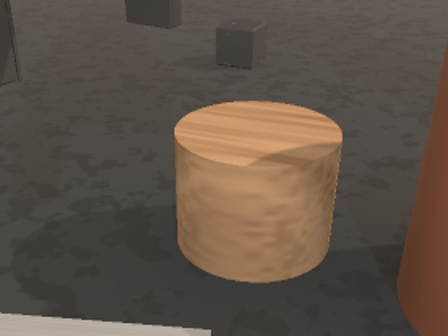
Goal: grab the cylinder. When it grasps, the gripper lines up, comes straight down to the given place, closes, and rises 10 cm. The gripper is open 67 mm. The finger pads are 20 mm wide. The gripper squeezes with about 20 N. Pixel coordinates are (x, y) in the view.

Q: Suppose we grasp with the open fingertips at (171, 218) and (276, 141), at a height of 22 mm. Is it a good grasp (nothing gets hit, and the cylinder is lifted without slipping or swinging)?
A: Yes
